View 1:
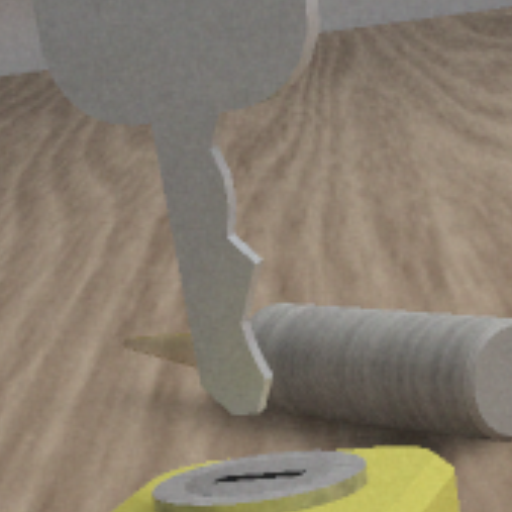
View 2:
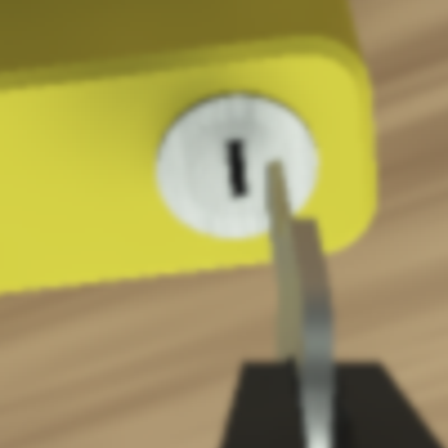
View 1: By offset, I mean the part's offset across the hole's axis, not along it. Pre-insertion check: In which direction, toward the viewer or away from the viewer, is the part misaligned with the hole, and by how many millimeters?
Away from the viewer, 4.1 mm
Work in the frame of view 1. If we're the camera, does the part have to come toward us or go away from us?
toward us
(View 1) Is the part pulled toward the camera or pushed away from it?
pushed
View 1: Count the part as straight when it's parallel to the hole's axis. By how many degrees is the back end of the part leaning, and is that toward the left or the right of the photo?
2°, toward the left.
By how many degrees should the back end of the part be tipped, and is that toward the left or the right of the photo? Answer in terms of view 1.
2°, toward the right.
